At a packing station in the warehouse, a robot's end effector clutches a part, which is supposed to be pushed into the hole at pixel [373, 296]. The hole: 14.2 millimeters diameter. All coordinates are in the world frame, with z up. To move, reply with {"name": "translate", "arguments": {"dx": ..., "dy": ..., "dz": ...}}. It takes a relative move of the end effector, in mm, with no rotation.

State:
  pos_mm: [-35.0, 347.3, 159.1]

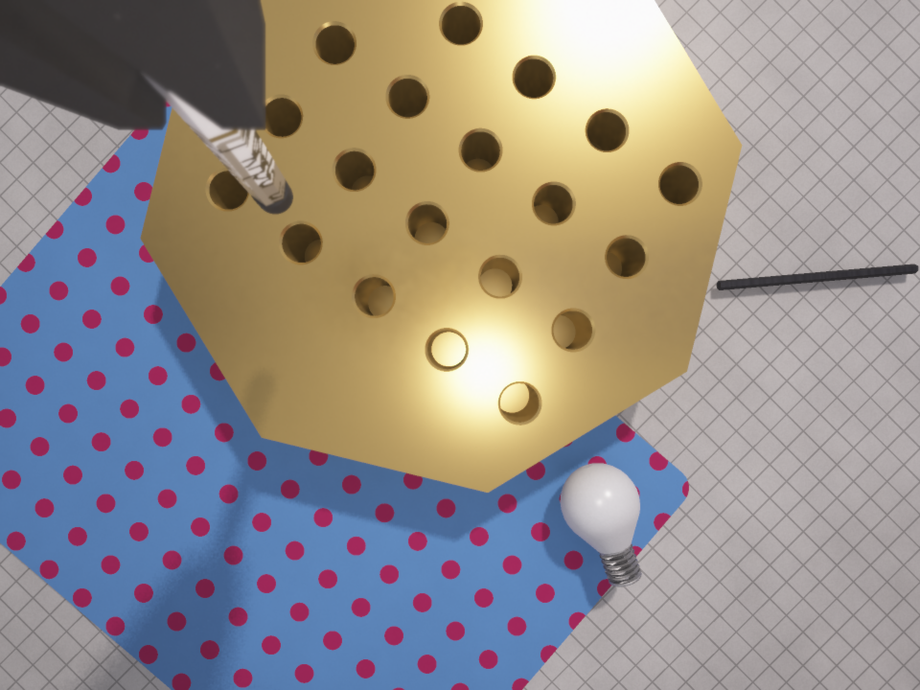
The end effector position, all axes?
[-35.0, 347.3, 159.1]
